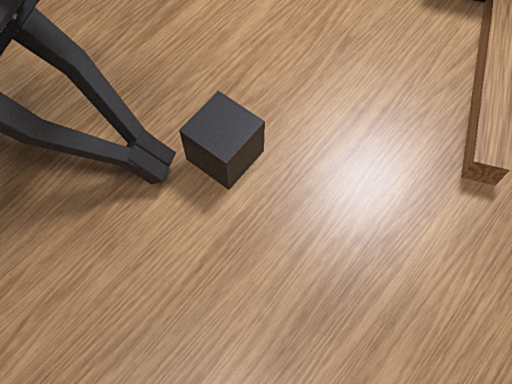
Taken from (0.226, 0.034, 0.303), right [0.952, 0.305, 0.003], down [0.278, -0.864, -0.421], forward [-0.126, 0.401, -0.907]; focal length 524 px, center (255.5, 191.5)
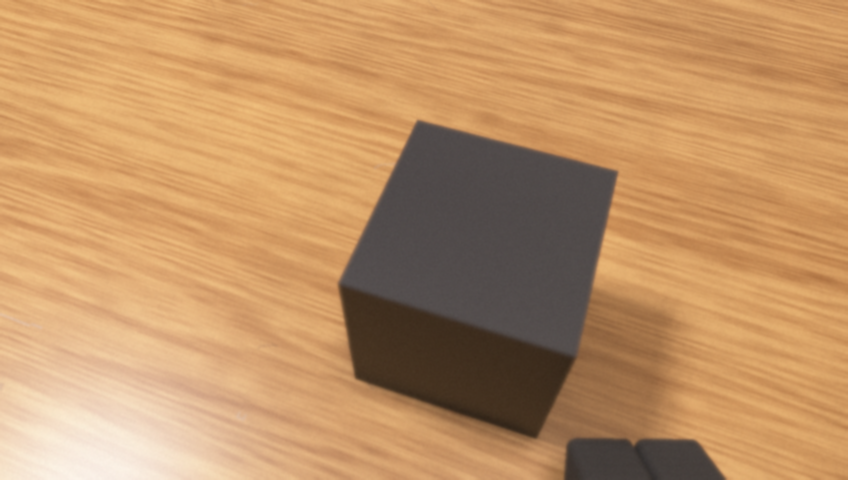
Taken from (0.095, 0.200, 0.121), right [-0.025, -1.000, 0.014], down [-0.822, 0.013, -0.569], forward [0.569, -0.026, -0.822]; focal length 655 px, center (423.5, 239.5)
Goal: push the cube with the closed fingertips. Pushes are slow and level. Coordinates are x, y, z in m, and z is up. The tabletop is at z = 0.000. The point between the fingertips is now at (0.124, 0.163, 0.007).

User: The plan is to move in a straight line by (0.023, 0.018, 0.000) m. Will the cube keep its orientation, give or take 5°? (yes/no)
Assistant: no
